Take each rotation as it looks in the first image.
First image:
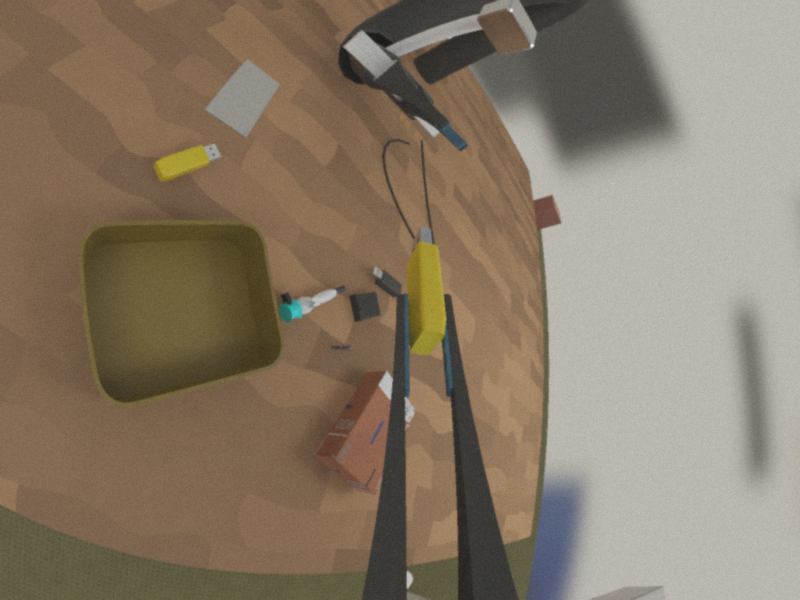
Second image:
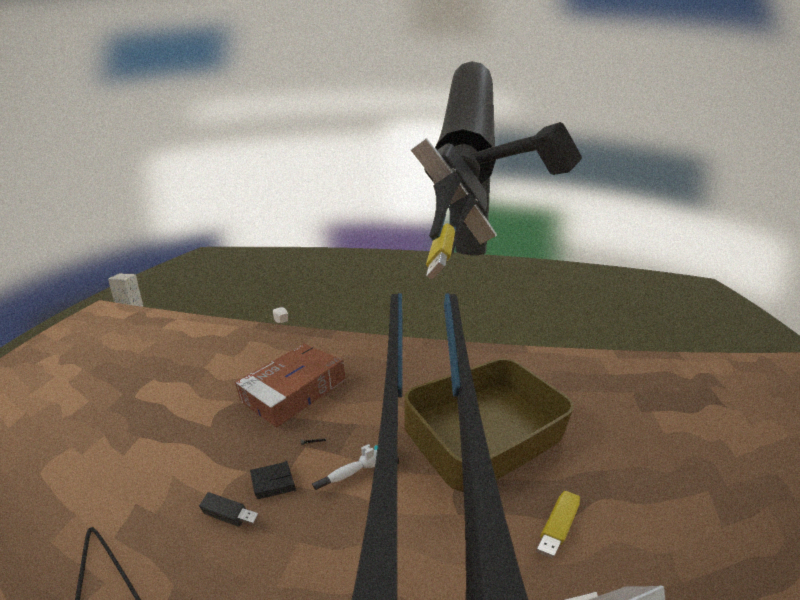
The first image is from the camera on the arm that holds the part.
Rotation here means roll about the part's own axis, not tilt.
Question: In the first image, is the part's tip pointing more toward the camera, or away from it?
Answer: away
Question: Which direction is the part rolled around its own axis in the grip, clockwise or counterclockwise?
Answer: clockwise
